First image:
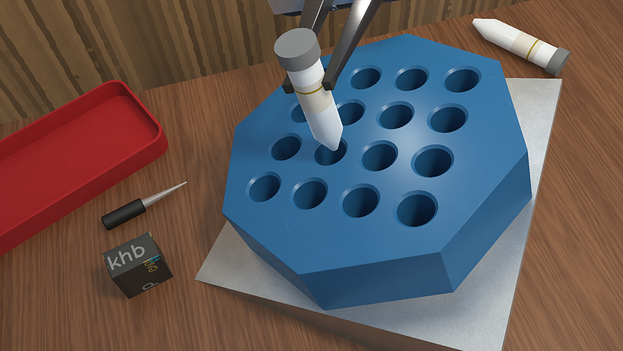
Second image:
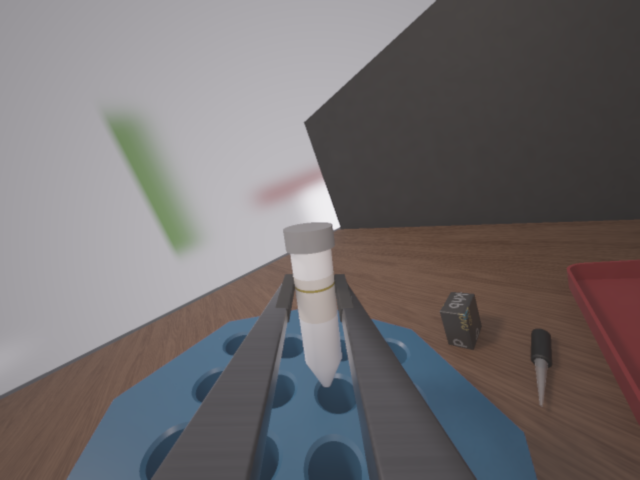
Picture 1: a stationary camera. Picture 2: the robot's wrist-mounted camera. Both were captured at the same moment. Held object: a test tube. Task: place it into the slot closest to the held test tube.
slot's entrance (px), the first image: (329, 150)
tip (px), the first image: (334, 148)
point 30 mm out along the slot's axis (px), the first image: (315, 123)
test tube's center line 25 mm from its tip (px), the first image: (325, 125)
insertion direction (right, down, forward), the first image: [0.34, 0.62, 0.71]
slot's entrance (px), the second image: (337, 392)
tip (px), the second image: (326, 383)
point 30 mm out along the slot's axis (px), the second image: (337, 351)
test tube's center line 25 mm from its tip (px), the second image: (322, 348)
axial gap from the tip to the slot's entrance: 5 mm
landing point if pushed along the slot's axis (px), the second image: (326, 390)
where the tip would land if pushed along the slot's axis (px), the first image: (336, 152)
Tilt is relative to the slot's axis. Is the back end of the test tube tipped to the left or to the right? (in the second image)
left
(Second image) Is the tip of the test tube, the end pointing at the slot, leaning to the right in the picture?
Yes
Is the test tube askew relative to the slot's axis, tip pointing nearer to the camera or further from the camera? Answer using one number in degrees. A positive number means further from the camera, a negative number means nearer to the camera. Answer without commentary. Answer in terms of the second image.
-1
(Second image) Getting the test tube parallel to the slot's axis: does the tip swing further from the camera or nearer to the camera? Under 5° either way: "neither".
neither
